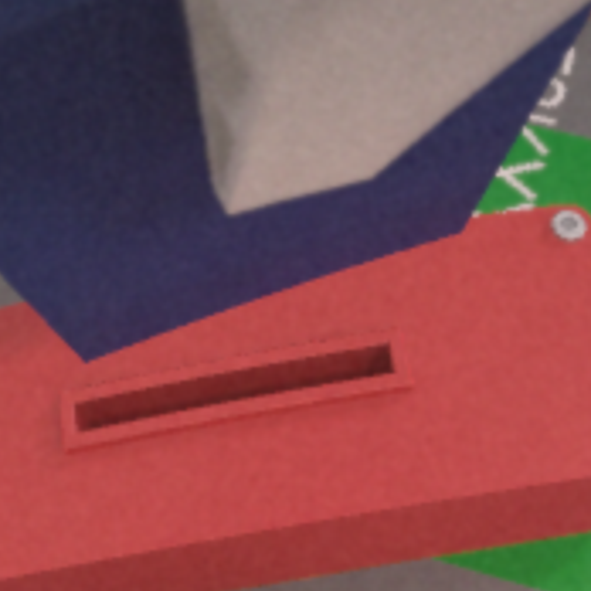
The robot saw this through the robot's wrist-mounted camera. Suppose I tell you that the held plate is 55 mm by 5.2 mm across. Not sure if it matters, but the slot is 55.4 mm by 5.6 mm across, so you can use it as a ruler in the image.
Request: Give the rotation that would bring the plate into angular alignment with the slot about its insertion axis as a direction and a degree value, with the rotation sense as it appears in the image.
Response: clockwise 11 deg
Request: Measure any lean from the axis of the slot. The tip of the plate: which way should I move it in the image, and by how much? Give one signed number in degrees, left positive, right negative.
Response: -2°
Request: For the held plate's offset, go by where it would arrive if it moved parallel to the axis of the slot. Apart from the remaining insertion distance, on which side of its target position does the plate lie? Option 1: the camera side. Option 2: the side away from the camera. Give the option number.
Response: 1
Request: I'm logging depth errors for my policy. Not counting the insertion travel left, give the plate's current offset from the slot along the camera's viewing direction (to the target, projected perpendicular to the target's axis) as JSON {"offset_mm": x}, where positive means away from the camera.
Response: {"offset_mm": -3}
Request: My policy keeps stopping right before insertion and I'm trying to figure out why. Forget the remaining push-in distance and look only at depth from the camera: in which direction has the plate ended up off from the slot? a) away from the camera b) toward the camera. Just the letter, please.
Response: b
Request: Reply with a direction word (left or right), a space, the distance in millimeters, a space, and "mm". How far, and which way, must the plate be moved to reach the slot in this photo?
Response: left 11 mm
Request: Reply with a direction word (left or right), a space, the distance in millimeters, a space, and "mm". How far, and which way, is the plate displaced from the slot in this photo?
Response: right 11 mm
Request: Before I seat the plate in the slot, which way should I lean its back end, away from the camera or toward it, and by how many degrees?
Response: Away from the camera, by 16 degrees.
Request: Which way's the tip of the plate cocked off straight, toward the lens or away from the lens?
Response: Away
